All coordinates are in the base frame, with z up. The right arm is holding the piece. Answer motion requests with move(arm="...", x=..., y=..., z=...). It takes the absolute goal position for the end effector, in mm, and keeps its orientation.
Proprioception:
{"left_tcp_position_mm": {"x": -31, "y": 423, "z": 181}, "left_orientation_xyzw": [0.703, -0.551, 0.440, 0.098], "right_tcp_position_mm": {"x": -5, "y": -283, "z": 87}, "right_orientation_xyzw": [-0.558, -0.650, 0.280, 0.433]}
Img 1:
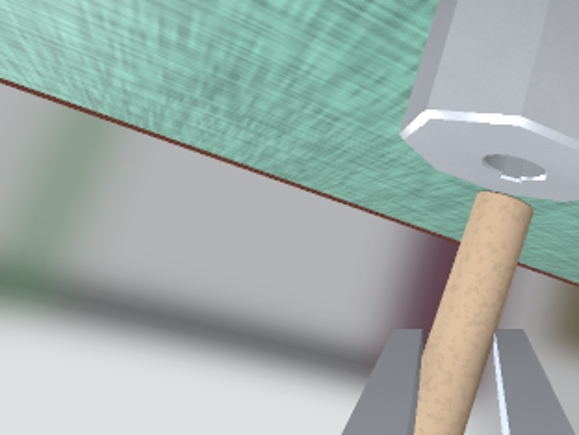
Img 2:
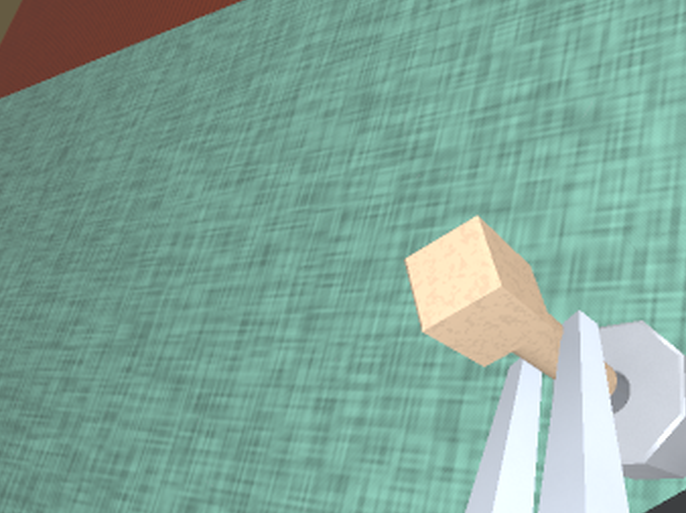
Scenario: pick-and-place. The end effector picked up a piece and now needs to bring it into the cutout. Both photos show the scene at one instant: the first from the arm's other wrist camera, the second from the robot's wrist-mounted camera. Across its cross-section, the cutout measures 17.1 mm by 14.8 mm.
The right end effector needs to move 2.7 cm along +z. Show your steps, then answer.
Now at {"x": -5, "y": -283, "z": 87}
Move by {"x": 0, "y": 0, "z": 27}
x: -5 + 0 = -5
y: -283 + 0 = -283
z: 87 + 27 = 114
Answer: move(arm="right", x=-5, y=-283, z=114)
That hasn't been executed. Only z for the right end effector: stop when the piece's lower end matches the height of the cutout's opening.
move(arm="right", x=-5, y=-283, z=79)
